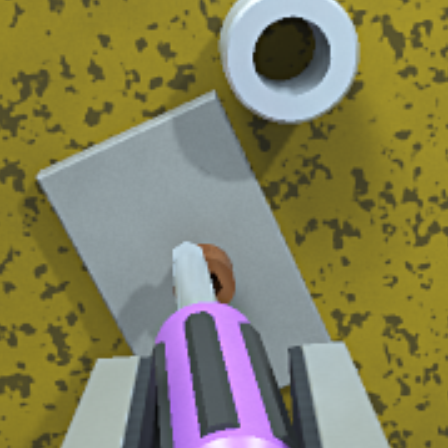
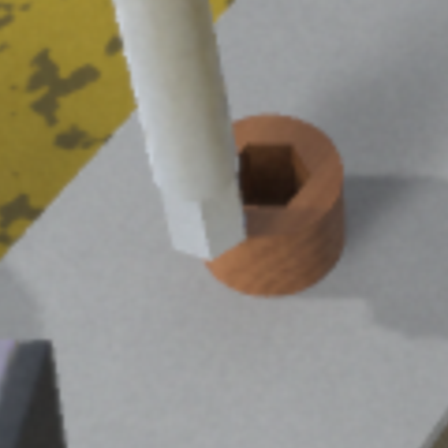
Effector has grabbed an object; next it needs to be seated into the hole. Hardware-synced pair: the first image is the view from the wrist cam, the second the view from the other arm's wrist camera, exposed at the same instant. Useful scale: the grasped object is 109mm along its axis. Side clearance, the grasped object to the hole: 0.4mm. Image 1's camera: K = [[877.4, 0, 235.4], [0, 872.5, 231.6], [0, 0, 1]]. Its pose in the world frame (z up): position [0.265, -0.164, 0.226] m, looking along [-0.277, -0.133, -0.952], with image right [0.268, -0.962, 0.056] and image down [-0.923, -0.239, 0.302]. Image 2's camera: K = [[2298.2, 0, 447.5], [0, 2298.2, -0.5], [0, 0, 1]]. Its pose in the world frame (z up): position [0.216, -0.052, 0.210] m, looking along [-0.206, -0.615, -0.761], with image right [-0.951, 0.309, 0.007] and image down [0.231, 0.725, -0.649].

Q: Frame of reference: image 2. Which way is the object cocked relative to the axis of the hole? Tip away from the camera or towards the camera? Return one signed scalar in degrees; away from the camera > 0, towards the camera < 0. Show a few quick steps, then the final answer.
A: If it were straight, the object would be seen about 35° from end-on
It's seen about 38° from end-on
Its tail end leans 38 - 35 = 3° away from the camera, so its tip points towards the camera
So: -3
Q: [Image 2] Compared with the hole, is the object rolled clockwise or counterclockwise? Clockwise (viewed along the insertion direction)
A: clockwise
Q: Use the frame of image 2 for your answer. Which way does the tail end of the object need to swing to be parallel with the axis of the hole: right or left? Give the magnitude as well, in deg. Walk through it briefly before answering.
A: Tip at (209, 230)
30 mm back along its center line: (167, 28)
If it were straight, that would be at (184, 36)
The difference has a component of 16.3 px left
At about 11.31 px/mm, that's 16.3 / 11.31 = 1.4 mm
Its tail end leans asin(1.4 / 30) = 3° that way, so its tip points right
So: right, 3°
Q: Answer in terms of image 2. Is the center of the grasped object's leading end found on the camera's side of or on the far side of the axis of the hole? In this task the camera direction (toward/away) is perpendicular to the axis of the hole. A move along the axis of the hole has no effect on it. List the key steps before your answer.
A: Image 2: tip at (209, 230), hole at (266, 174)
Image 1: tip at (187, 256), hole at (204, 286)
Let g be the gap along the axis, d the offset away from image 2's camera, and s the offset to the right in image 2
s ≈ -6.3 mm
In image 2 it looks -4.9 mm out along the axis: 0.59 g + 0.81 d + 0.02 s = -4.9
In image 1 it looks -3.7 mm across the axis (right is positive): 0.88 d - 0.47 s = -3.7
Solving: g = 2.3 mm, d = -7.6 mm
So: camera's side
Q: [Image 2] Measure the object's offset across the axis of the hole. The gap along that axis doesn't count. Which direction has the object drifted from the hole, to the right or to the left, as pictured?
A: It has drifted to the left.
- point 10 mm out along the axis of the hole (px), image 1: (205, 301)
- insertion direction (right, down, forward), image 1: [-0.06, -0.30, 0.95]
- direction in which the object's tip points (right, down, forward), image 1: [-0.11, -0.28, 0.95]
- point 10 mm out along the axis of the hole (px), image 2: (261, 114)
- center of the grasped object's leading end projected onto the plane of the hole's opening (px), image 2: (210, 242)
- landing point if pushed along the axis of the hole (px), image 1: (187, 253)
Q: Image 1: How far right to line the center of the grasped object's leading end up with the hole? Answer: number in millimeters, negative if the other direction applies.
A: 3.9
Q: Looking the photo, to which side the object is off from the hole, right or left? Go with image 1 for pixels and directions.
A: Left
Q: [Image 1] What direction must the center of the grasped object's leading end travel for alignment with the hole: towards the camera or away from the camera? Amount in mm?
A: away, 9.0 mm
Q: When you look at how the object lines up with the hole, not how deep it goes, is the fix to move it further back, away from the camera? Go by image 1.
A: Yes
